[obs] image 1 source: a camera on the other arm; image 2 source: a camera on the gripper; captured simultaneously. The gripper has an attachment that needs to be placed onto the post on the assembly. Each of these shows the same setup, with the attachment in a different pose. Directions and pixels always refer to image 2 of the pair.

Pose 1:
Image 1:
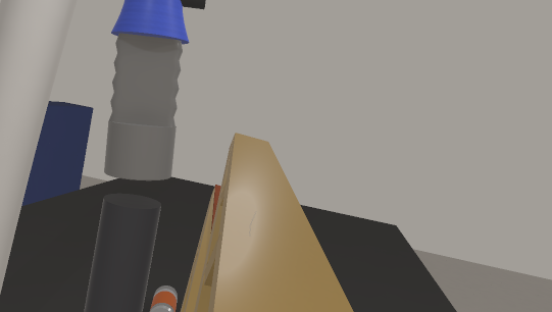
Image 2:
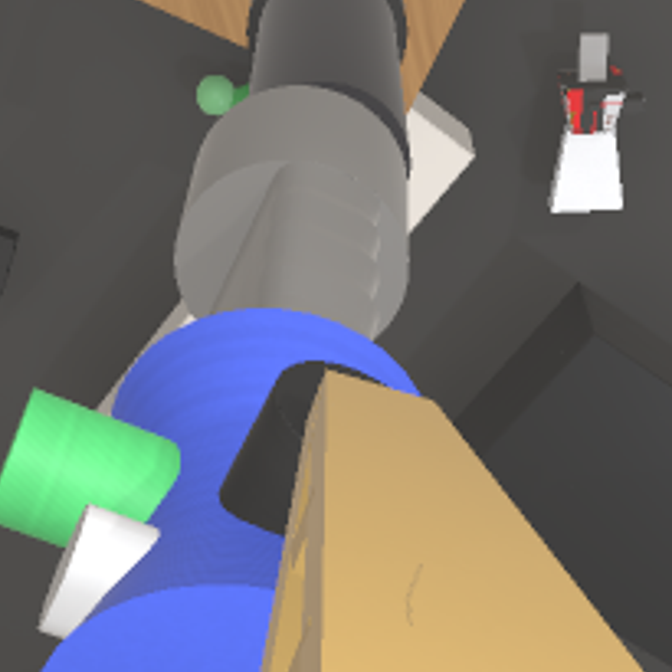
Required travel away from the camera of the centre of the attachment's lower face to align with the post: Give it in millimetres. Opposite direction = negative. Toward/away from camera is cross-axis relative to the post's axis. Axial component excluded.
1.3
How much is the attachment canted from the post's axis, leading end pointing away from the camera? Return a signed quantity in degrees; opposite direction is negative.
-4
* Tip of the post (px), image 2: (324, 167)
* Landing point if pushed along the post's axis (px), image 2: (302, 157)
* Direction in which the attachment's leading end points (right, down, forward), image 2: [0.06, -0.62, 0.78]

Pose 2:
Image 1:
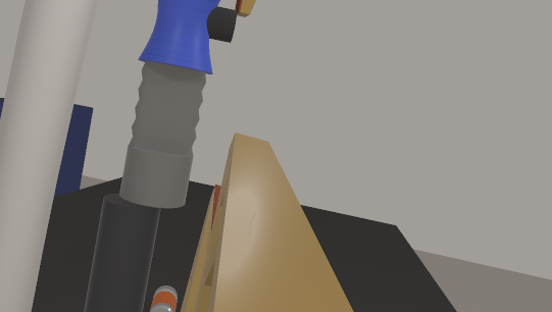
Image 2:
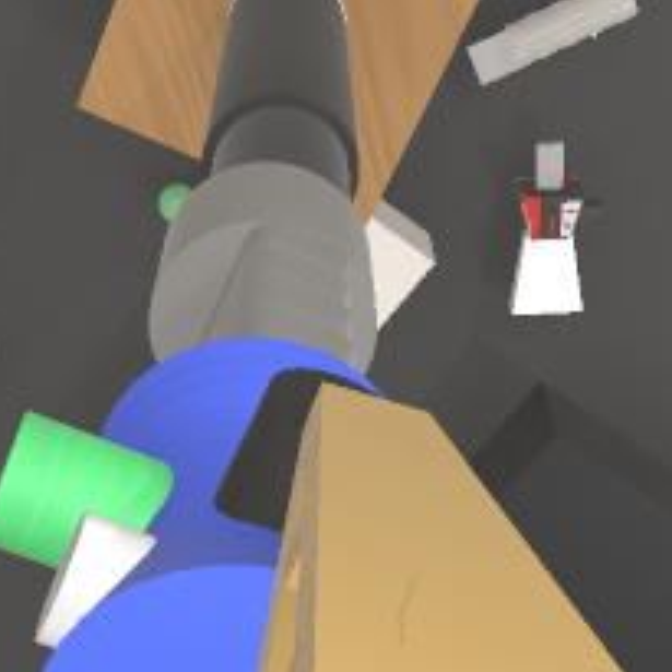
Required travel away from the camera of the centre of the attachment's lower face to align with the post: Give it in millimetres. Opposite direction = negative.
8.7
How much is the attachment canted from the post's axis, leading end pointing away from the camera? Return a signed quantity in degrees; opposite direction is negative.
0
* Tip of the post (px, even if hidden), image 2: (273, 318)
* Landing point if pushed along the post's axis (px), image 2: (267, 259)
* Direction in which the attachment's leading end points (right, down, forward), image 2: [0.01, -0.52, 0.85]

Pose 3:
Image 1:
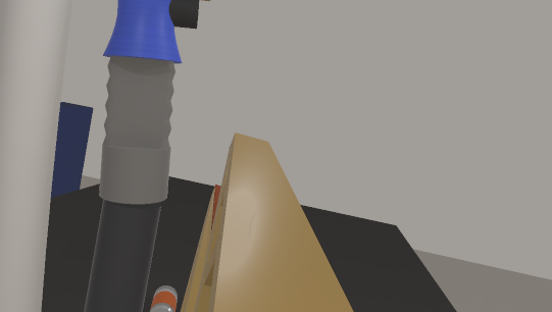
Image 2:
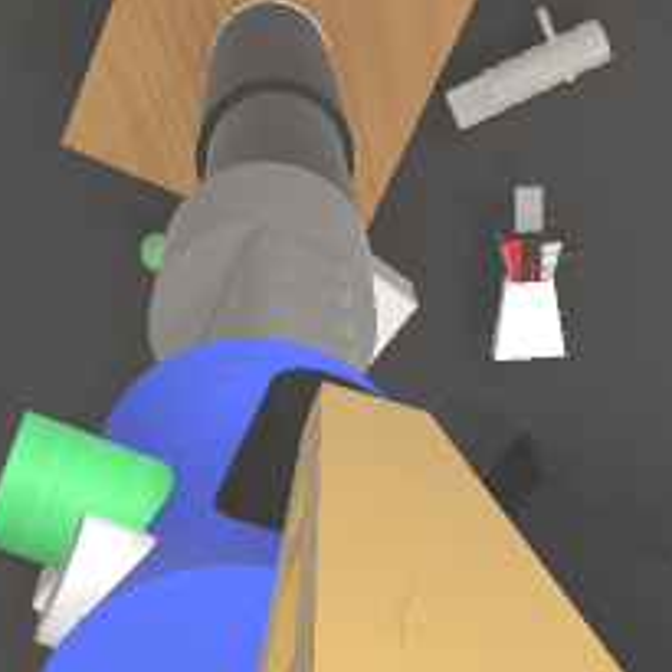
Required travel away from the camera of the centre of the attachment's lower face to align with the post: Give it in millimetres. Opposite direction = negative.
0.8
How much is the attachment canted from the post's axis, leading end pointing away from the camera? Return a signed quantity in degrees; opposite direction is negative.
-6
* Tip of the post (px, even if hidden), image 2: (280, 263)
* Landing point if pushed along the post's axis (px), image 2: (267, 258)
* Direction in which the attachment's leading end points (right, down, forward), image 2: [0.01, -0.52, 0.85]

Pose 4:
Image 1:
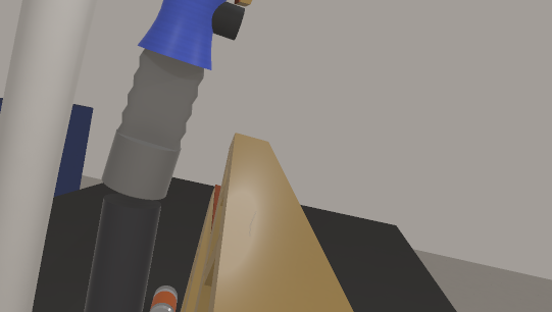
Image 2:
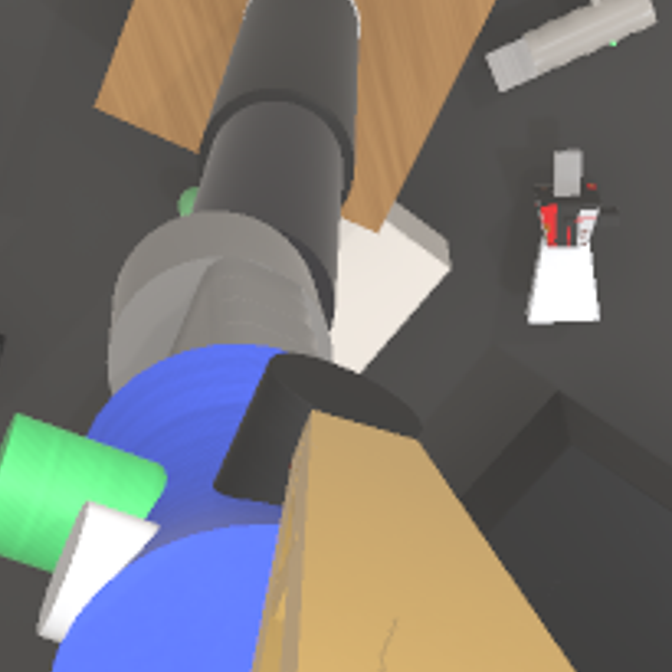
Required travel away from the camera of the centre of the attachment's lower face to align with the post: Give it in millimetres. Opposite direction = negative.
0.2
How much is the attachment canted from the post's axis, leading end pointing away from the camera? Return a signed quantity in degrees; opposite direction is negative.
6
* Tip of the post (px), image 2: (250, 305)
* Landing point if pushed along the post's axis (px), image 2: (218, 296)
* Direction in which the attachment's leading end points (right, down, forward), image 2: [-0.08, -0.44, 0.90]

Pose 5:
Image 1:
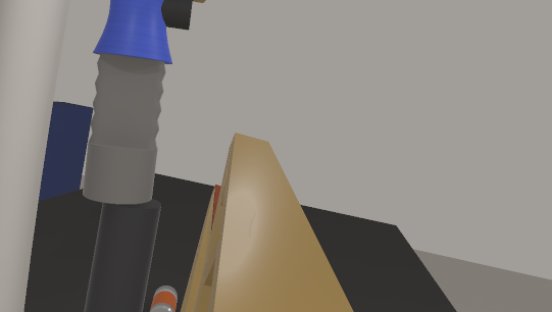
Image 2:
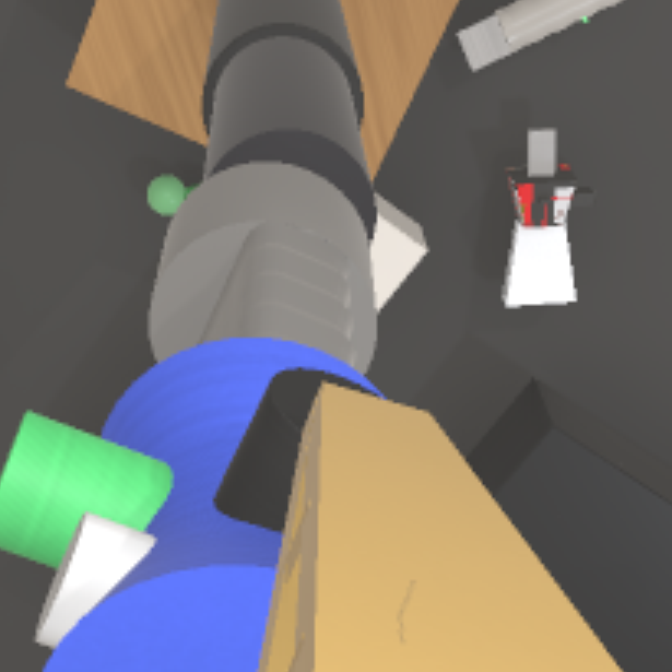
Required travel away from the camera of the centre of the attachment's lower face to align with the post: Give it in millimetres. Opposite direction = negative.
-5.7
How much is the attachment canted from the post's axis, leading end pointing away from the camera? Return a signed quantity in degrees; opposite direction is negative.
-3
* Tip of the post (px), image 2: (287, 217)
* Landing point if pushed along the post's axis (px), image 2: (267, 259)
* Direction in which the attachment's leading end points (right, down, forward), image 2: [0.01, -0.52, 0.85]
